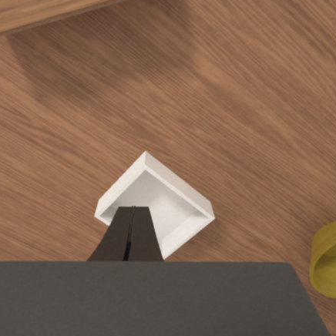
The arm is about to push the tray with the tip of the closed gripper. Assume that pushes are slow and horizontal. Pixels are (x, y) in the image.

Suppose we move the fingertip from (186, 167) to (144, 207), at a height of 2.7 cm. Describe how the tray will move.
It slides, and turns counterclockwise by about 25° (seen from above).
